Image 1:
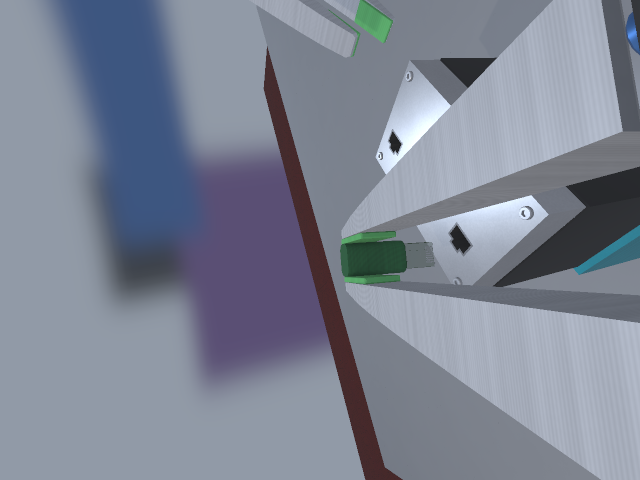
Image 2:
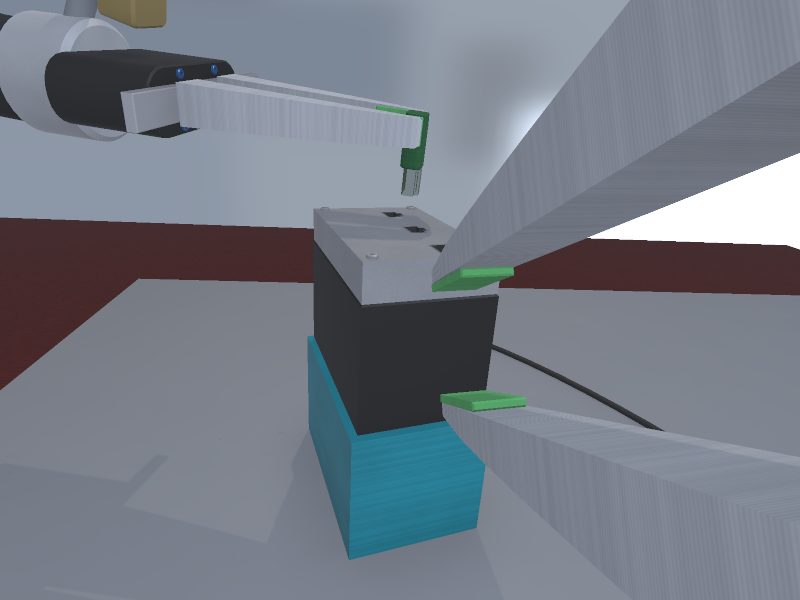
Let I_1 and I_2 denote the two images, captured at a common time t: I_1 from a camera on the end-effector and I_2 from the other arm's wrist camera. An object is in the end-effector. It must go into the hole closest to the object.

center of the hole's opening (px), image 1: [460, 239]
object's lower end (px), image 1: [429, 254]
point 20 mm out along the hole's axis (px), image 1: [423, 246]
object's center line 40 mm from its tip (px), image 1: [349, 260]
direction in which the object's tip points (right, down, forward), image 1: [0.98, -0.05, 0.21]
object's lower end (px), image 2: [408, 193]
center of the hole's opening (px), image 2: [391, 214]
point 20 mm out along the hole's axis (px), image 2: [393, 178]
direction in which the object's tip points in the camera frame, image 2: [-0.10, 0.86, 0.49]
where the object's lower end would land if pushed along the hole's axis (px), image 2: [407, 214]
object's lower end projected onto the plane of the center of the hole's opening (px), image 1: [450, 249]
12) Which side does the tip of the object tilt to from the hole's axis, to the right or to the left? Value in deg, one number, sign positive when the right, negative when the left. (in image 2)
-3
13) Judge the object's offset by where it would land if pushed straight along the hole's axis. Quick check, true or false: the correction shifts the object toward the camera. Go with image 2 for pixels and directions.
True
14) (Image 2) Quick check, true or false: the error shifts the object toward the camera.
False
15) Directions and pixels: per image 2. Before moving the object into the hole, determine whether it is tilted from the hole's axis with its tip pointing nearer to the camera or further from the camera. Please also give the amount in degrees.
further, 8 degrees
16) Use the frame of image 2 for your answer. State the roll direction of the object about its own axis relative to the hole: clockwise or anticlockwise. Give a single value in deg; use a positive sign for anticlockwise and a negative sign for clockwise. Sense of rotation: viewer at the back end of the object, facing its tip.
-30
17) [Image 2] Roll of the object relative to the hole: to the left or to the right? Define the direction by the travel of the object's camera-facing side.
left
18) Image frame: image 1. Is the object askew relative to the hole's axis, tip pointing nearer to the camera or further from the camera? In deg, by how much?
nearer, 4 degrees
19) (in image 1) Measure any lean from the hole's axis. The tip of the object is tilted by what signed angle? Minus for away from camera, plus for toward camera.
+4°
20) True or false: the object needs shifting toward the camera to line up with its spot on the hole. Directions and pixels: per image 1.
True
